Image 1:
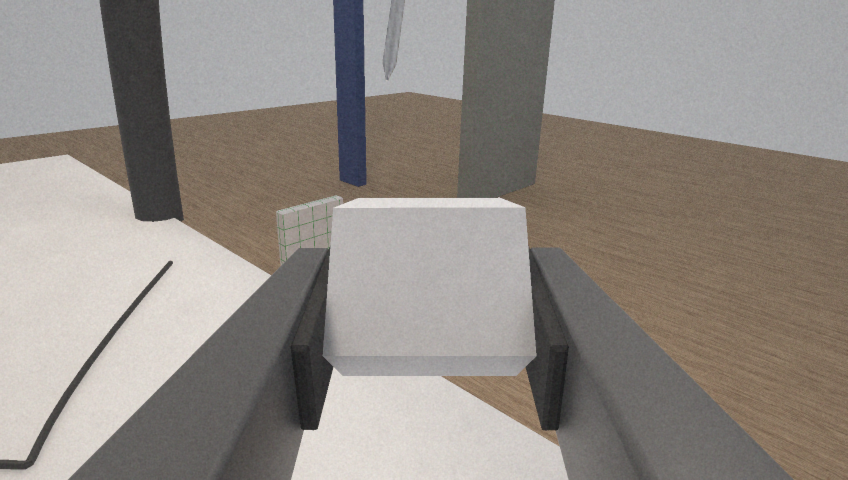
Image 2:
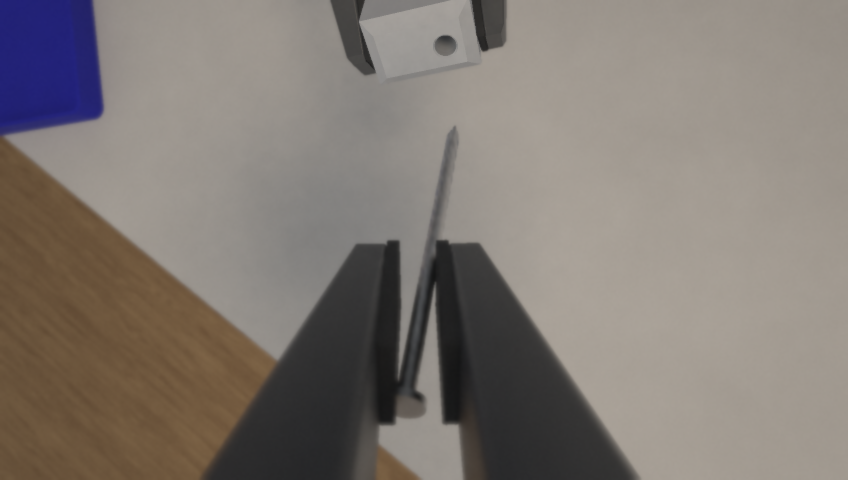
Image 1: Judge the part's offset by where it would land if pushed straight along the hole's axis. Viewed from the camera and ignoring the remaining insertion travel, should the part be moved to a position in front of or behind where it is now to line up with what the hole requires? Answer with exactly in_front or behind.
in_front

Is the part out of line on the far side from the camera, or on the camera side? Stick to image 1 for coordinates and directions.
On the far side from the camera, 3 mm.

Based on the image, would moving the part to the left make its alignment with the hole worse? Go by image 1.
Yes

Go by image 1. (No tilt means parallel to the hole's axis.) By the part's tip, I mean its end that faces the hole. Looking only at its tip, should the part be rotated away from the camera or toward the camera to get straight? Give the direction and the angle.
Toward the camera, 2°

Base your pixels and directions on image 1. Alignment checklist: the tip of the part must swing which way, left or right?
right

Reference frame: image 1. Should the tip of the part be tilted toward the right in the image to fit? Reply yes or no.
yes
